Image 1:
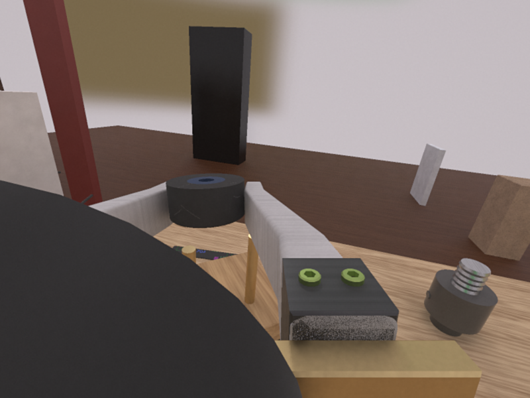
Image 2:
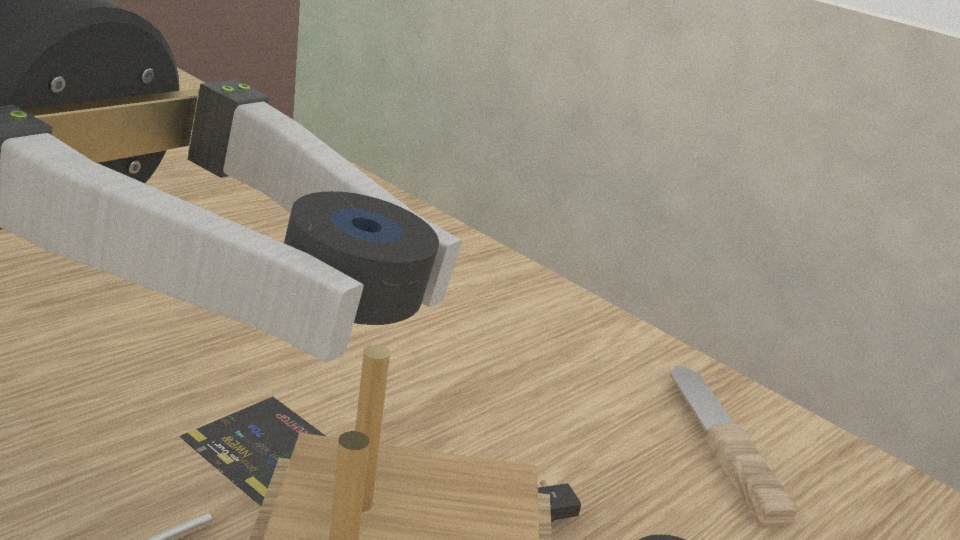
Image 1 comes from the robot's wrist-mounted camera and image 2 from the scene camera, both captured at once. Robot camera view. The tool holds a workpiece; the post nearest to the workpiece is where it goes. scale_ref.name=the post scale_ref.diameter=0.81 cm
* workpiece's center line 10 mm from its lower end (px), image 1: (207, 197)
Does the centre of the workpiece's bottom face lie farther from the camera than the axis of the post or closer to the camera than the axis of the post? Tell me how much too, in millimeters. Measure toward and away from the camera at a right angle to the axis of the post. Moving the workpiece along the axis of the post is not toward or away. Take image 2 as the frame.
9 mm closer
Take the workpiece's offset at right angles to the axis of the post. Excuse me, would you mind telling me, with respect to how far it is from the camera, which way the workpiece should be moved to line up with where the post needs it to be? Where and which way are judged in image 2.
Farther from the camera
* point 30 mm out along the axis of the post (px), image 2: (386, 263)
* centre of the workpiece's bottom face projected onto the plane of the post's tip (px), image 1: (209, 253)
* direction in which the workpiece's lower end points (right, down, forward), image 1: [0.00, 0.96, 0.28]
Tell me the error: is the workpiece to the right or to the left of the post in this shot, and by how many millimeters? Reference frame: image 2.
To the left, 10 millimeters
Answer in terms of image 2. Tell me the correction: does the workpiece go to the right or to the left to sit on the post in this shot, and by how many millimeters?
To the right, 10 millimeters
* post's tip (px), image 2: (376, 351)
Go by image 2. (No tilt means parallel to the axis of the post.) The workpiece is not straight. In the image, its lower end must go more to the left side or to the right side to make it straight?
right
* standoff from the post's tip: 26 mm
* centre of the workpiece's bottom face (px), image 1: (208, 214)
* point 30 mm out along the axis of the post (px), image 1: (186, 204)
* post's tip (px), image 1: (188, 249)
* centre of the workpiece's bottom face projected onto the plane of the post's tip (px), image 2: (342, 365)
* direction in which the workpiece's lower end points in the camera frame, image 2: [-0.29, 0.86, 0.42]
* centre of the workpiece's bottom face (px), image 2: (350, 286)
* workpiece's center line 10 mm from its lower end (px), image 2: (358, 255)
